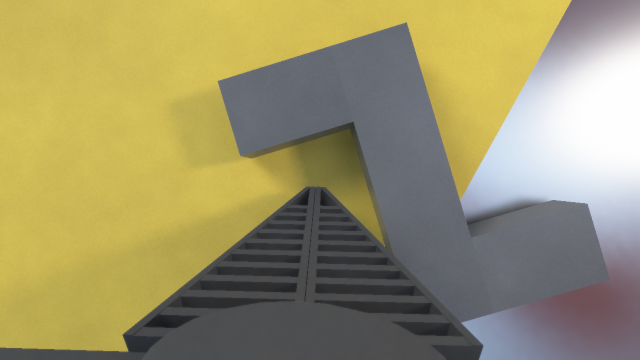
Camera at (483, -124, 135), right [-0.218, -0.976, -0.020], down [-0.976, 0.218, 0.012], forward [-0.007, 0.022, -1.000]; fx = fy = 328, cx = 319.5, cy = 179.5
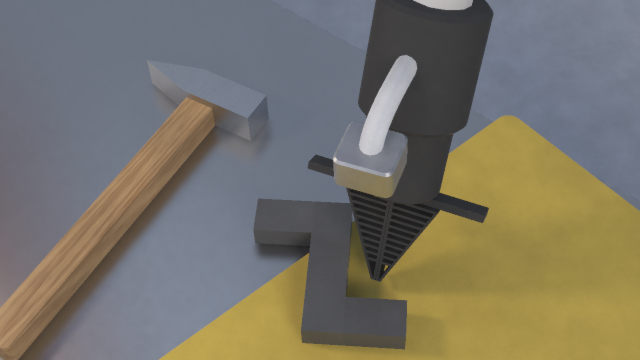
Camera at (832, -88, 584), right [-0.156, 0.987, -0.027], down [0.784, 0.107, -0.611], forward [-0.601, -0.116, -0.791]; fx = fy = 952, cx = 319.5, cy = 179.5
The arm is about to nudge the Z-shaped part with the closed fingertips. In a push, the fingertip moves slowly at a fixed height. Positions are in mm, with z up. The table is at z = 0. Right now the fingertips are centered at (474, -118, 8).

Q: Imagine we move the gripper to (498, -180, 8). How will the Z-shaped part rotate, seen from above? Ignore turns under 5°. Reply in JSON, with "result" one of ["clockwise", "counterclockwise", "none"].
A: {"result": "clockwise"}
